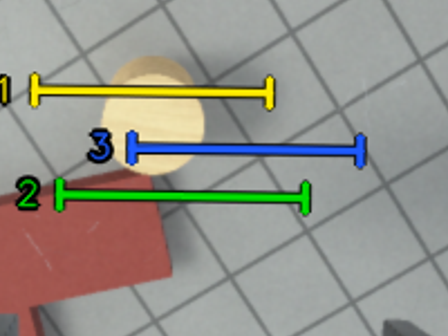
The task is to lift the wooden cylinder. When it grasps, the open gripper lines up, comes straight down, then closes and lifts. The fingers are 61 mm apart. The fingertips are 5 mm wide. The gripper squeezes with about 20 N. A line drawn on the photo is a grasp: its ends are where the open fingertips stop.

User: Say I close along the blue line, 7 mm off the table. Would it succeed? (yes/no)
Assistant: no
